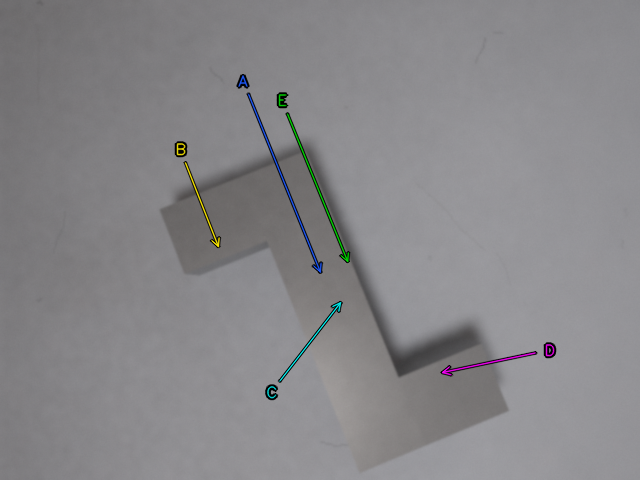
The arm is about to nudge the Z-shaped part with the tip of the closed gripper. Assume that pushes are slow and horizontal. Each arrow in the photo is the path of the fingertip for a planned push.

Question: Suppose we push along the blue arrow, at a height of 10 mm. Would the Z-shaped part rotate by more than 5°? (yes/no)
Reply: no

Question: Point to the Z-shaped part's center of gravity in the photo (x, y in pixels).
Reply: (331, 307)
